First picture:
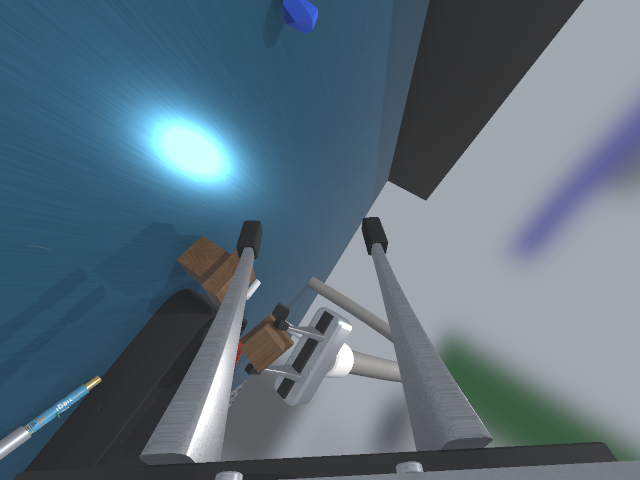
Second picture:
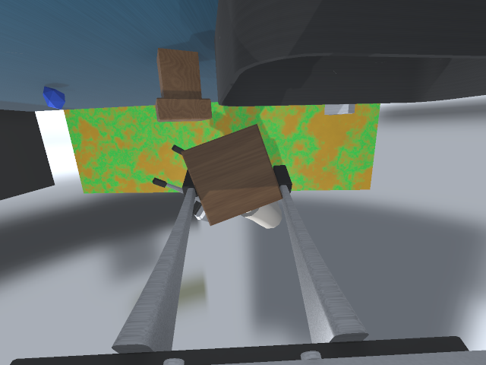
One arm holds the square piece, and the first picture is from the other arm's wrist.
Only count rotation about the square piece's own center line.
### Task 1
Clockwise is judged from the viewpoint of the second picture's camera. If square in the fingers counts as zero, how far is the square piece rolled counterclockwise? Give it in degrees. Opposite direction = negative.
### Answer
19
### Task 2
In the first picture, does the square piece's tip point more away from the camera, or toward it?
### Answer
toward
